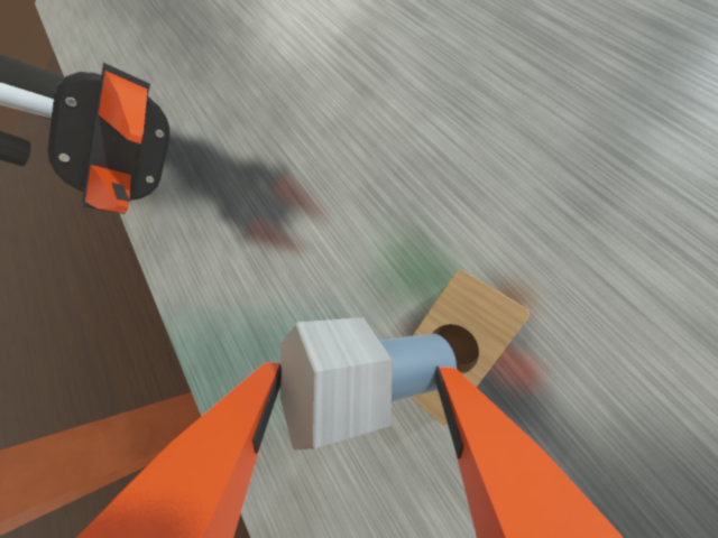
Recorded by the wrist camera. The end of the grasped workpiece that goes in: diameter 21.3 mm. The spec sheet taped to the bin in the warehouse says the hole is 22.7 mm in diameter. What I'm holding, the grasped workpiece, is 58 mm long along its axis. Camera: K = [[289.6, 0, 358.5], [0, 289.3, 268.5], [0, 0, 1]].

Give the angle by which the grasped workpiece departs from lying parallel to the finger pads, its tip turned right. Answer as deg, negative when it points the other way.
60

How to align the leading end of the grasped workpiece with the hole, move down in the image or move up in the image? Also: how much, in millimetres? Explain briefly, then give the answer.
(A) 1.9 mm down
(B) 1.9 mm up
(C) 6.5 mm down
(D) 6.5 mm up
Tip at [435, 360], hole at [452, 349]
Gap along the axis ≈ 19.2 mm
Pushed straight in, it lands at [443, 352]
Its miss has a component of 4.2 px down in the image
Scale that way ≈ 2.23 px/mm
Offset = 4.2 / 2.23 = 1.9 mm
So: B

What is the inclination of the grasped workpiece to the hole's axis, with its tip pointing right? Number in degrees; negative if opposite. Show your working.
Tip at [435, 360]
50 mm back along its center line: [318, 382]
If it were straight, that would be at [395, 399]
The difference has a component of 91.2 px left
At about 3.21 px/mm, that's 91.2 / 3.21 = 28.4 mm
Its rear end leans asin(28.4 / 50) = 35° that way, so its tip points right
So: 35

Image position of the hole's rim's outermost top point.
[451, 324]

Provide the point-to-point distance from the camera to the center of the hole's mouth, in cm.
14.3 cm

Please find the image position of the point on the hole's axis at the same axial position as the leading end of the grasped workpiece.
[445, 356]

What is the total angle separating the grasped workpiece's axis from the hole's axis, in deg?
35
